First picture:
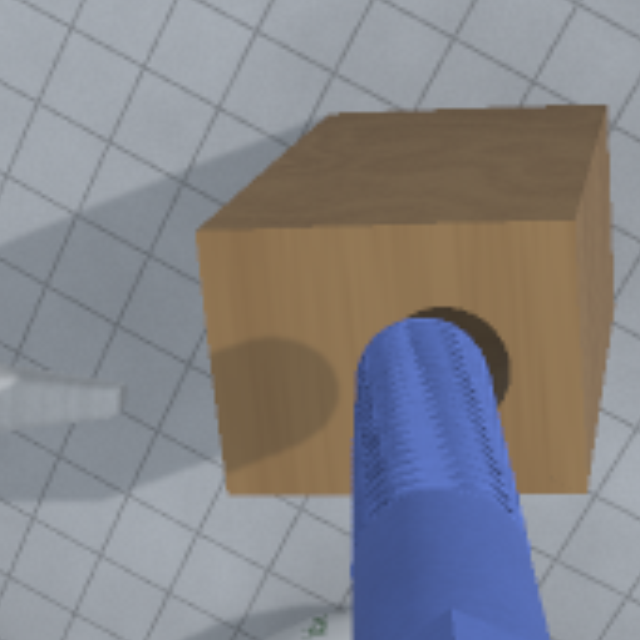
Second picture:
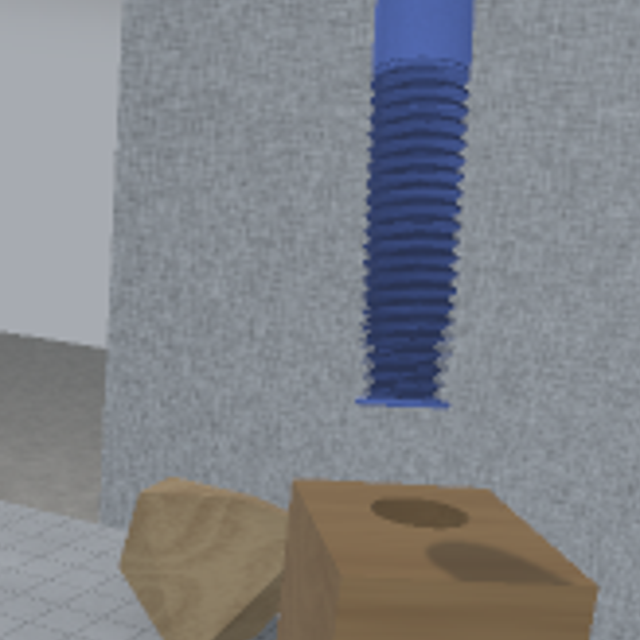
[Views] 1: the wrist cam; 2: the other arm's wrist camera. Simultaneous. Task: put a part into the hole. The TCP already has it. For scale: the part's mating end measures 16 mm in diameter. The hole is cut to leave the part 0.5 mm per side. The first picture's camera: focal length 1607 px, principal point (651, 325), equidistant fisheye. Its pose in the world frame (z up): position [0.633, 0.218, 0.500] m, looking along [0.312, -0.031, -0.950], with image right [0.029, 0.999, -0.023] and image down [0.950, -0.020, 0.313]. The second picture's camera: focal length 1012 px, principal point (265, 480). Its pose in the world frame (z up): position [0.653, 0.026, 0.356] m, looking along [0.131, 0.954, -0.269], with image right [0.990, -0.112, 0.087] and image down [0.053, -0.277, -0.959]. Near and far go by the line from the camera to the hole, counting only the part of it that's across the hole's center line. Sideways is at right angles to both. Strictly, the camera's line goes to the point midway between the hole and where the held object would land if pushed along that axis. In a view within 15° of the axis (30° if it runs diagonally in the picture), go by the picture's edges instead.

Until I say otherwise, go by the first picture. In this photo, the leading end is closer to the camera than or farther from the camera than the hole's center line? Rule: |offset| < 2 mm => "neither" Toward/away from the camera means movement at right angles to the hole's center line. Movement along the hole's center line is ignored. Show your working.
The first picture: leading end at (421, 378), hole at (445, 369)
The second picture: leading end at (402, 406), hole at (419, 512)
Let g be the gap along the axis, d the offset away from the first picture's camera, and s the offset to the right in the first picture
s ≈ -2.2 mm
In the first picture it looks 2.2 mm out along the axis: 0.37 g + 0.93 d + 0.01 s = 2.2
In the second picture it looks 16.8 mm out along the axis: 0.96 g - 0.05 d + 0.28 s = 16.8
Solving: g = 17.9 mm, d = -4.7 mm
Final answer: Closer
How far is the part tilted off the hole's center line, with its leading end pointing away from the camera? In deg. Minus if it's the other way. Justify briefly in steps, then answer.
Leading end at (421, 378)
50 mm back along its center line: (440, 556)
If it were straight, that would be at (334, 571)
The difference has a component of 50.7 px closer to the camera
At about 9.82 px/mm, that's 50.7 / 9.82 = 5.2 mm
Its rear end leans asin(5.2 / 50) = 6° that way, so its leading end points farther from the camera
Final answer: +6
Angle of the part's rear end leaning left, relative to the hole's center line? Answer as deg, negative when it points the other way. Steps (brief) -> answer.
Leading end at (421, 378)
50 mm back along its center line: (440, 556)
If it were straight, that would be at (334, 571)
The difference has a component of 91.2 px right
At about 11.31 px/mm, that's 91.2 / 11.31 = 8.1 mm
Its rear end leans asin(8.1 / 50) = 9° that way, so its leading end points left
Final answer: -9
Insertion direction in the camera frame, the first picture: [0.02, -0.31, 0.95]
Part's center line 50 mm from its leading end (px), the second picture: (419, 94)
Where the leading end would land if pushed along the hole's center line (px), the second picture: (389, 510)
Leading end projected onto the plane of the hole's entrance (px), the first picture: (443, 330)
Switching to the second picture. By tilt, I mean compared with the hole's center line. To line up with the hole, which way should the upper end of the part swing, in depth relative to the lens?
Toward the lens
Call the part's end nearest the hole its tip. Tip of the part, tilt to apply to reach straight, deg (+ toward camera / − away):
-10°
